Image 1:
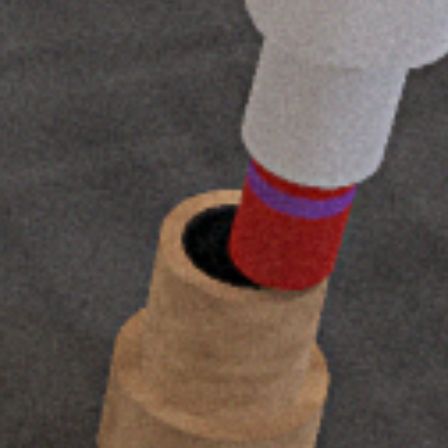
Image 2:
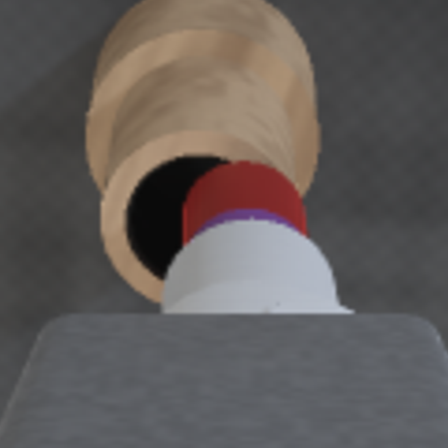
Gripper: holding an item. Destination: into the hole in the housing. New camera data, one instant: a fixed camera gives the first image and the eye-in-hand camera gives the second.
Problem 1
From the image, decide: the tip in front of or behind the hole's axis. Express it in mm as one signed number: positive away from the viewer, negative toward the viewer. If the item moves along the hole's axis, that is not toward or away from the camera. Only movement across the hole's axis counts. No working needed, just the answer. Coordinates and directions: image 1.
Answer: -1.7

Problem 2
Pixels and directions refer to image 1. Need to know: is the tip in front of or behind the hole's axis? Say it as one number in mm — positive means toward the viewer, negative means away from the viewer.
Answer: 1.7

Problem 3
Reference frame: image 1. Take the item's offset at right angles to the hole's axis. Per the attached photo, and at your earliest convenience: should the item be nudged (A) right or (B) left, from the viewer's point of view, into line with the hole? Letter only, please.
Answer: B

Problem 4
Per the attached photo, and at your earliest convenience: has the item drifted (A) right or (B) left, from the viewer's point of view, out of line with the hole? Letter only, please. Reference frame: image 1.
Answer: A

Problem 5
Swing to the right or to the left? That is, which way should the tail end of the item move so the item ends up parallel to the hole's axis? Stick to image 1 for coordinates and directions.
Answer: Left

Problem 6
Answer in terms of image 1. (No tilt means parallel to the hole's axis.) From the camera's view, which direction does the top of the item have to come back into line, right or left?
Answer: Left

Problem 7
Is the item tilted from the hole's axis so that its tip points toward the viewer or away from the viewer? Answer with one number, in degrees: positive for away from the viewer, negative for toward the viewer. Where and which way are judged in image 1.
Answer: 0
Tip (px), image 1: x=280, y=256
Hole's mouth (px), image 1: x=246, y=246
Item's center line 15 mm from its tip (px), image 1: x=318, y=117
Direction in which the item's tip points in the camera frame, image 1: [-0.04, 0.73, 0.69]
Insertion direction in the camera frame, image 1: [-0.01, 0.74, 0.68]
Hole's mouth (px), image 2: x=199, y=224
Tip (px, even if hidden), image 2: x=243, y=216
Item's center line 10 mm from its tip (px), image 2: x=248, y=281
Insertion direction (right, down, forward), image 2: [0.00, -0.63, 0.77]
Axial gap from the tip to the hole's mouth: 1.1 mm
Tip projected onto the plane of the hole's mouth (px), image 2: x=243, y=209
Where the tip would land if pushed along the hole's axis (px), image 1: x=278, y=266
